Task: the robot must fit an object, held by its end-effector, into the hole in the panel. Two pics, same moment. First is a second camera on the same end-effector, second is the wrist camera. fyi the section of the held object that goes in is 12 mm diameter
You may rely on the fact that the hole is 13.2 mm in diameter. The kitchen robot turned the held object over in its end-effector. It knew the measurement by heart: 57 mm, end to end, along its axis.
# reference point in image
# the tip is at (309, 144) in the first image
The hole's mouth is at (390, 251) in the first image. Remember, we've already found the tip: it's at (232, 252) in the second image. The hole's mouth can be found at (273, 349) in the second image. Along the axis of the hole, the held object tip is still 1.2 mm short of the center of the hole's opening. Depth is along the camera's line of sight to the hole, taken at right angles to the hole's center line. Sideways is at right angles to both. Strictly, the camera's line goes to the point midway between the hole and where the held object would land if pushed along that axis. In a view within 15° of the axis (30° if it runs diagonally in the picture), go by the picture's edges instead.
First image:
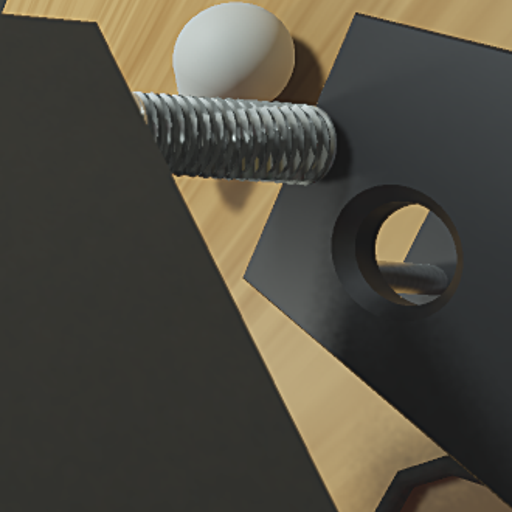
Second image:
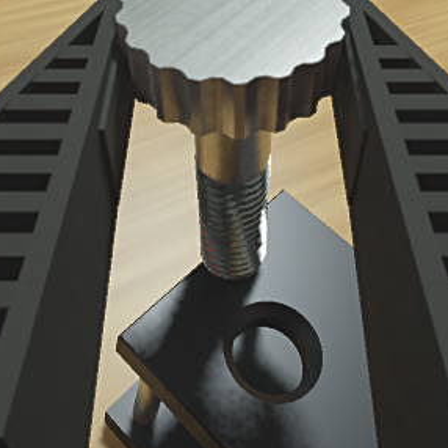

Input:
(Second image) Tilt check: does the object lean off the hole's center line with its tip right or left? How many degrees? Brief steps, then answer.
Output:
Tip at (232, 252)
50 mm back along its center line: (232, 45)
If it were straight, that would be at (304, 51)
The difference has a component of 66.9 px left
At about 7.54 px/mm, that's 66.9 / 7.54 = 8.9 mm
Its back end leans asin(8.9 / 50) = 10° that way, so its tip points right
Answer: Right, 10 degrees

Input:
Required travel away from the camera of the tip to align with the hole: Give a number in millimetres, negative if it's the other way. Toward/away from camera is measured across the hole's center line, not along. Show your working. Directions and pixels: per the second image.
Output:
The second image: tip at (232, 252), hole at (273, 349)
The first image: tip at (309, 144), hole at (390, 251)
Let g be the gap along the axis, d the offset away from the second image's camera, and s the offset to the right in the second image
s ≈ -13.1 mm
In the second image it looks 10.3 mm out along the axis: 0.46 g + 0.88 d + 0.11 s = 10.3
In the first image it looks 9.7 mm out along the axis: 0.6 g - 0.11 d - 0.8 s = 9.7
Solving: g = 1.0 mm, d = 12.8 mm
Answer: -12.8
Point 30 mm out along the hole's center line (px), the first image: (199, 233)
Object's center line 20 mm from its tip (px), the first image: (181, 135)
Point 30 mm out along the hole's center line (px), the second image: (324, 255)
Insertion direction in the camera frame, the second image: [-0.19, 0.72, 0.67]
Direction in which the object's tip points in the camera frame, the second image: [0.00, 0.73, 0.68]
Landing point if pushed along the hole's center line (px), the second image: (231, 255)
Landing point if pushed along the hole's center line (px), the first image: (315, 145)

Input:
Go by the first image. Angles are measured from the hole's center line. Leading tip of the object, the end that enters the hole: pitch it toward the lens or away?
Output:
Away
